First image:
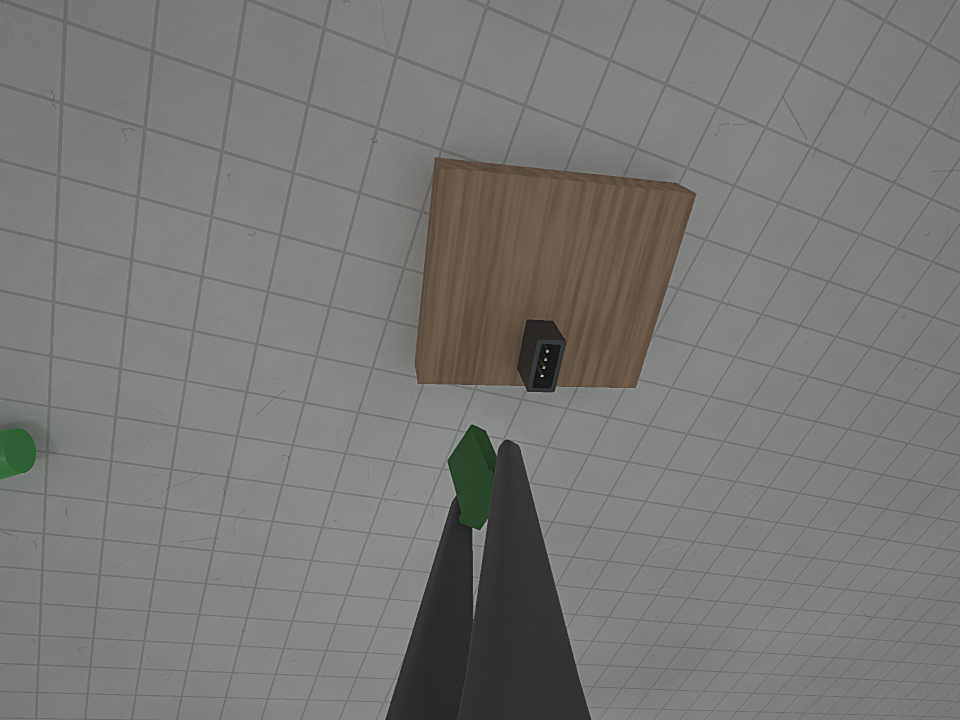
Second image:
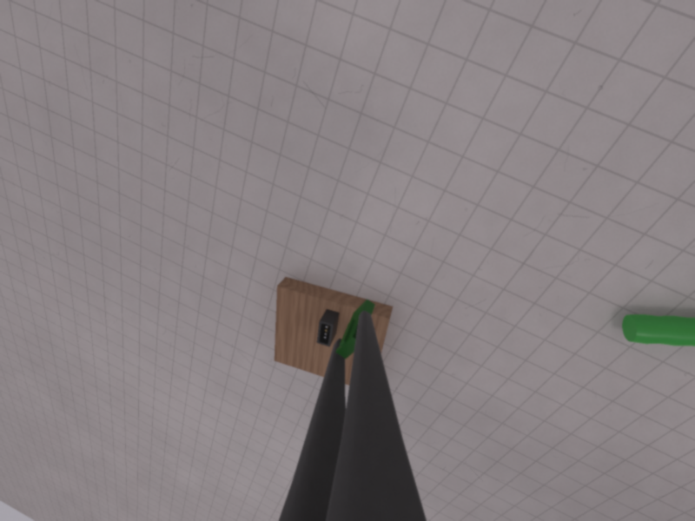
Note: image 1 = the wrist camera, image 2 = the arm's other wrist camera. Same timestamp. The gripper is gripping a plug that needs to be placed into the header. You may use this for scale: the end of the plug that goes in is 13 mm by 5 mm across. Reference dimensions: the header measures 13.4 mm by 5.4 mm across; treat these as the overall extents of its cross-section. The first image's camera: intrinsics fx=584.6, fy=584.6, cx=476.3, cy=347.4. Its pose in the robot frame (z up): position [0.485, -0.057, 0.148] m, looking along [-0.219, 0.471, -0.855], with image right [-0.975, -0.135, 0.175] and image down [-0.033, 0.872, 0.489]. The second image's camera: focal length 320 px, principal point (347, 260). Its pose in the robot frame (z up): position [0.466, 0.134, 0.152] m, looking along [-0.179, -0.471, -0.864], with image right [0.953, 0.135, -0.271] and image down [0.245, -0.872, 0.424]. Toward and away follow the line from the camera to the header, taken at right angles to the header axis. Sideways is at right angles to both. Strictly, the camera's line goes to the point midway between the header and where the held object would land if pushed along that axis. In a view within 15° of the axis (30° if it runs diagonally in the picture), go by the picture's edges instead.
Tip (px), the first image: (466, 445)
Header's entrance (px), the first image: (546, 366)
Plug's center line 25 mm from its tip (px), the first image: (485, 500)
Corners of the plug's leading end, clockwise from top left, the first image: (471, 423), (486, 430), (461, 467), (446, 461)
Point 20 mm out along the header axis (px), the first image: (570, 411)
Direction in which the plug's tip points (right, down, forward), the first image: [-0.20, -0.36, 0.91]
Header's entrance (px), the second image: (324, 334)
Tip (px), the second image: (364, 308)
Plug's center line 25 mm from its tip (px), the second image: (349, 347)
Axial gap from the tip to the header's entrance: 1.7 mm
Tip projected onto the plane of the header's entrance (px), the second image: (364, 306)
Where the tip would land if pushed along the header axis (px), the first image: (465, 442)

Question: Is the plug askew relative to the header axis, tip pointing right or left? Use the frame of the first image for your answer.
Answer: Left

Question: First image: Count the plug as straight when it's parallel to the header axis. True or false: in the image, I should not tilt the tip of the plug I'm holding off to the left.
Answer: True

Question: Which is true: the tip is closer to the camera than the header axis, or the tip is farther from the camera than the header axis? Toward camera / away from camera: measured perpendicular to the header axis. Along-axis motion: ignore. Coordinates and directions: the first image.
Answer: Farther

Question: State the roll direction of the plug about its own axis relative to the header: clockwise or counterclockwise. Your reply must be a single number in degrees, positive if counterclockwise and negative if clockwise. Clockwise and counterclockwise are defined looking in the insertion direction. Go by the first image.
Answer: -26

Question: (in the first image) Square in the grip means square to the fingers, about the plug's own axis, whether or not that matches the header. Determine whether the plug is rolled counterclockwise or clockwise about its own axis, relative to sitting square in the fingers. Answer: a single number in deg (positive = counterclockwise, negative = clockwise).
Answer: 0

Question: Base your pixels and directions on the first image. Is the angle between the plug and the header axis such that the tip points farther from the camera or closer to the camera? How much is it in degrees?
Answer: Farther, 7°

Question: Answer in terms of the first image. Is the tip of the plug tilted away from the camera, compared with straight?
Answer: Yes

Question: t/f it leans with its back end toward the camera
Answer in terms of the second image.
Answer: false

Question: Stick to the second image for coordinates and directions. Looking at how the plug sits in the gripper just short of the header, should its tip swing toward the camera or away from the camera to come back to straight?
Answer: Its tip should swing 8° away from the camera.
